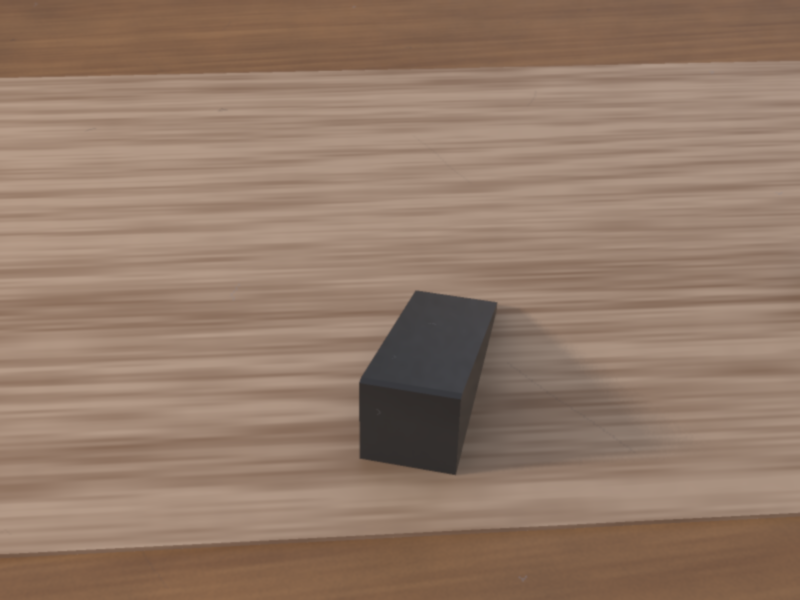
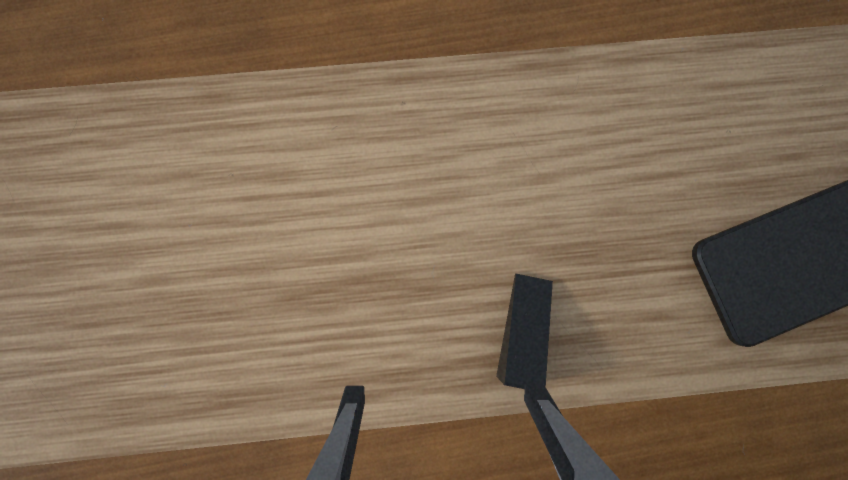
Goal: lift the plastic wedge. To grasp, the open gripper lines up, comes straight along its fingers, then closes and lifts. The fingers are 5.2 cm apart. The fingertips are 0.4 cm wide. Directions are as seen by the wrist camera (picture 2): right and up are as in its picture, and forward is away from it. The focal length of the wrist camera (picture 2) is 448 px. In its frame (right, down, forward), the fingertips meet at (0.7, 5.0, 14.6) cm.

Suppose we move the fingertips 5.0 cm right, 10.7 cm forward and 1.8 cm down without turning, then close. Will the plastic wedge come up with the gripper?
No
